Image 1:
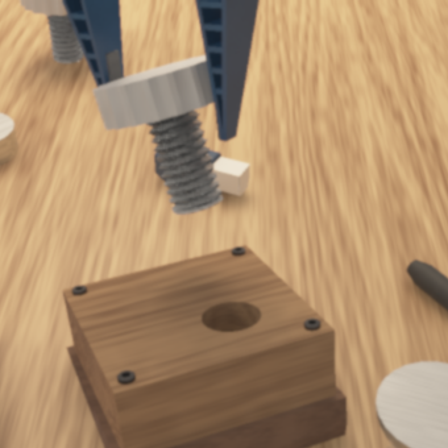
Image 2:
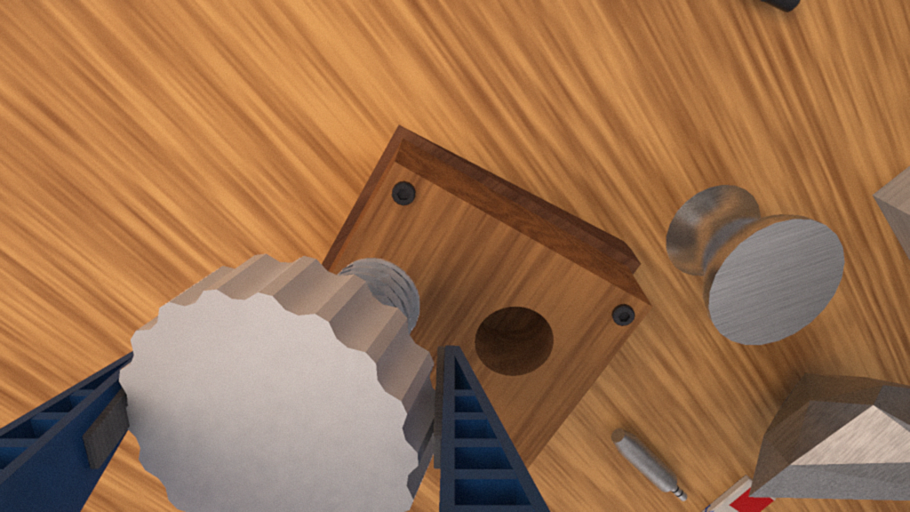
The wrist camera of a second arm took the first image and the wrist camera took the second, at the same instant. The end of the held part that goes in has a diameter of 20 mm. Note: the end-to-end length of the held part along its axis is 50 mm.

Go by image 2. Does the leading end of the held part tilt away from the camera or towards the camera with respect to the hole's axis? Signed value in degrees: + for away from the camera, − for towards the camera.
0
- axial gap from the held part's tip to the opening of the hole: 25 mm
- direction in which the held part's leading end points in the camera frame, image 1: [0.26, 0.90, 0.36]
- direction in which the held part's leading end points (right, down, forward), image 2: [0.24, -0.36, 0.90]
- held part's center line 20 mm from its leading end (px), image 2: (341, 343)
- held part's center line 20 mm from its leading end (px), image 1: (183, 153)
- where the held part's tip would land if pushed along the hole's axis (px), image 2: (388, 254)
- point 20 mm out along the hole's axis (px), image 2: (521, 383)
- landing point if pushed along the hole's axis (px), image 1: (204, 267)
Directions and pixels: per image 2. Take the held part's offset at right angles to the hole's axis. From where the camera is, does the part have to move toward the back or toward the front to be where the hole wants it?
back
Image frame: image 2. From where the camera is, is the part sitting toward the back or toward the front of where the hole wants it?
front
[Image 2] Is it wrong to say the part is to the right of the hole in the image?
Yes
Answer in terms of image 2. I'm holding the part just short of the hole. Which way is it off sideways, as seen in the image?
Left.
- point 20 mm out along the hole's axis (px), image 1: (226, 264)
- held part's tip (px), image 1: (198, 206)
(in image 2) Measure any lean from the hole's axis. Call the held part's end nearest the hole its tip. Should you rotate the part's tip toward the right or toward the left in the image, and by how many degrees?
Toward the left, 14°
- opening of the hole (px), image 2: (514, 341)
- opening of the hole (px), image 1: (231, 316)
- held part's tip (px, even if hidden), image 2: (378, 298)
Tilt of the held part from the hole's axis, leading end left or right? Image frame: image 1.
right
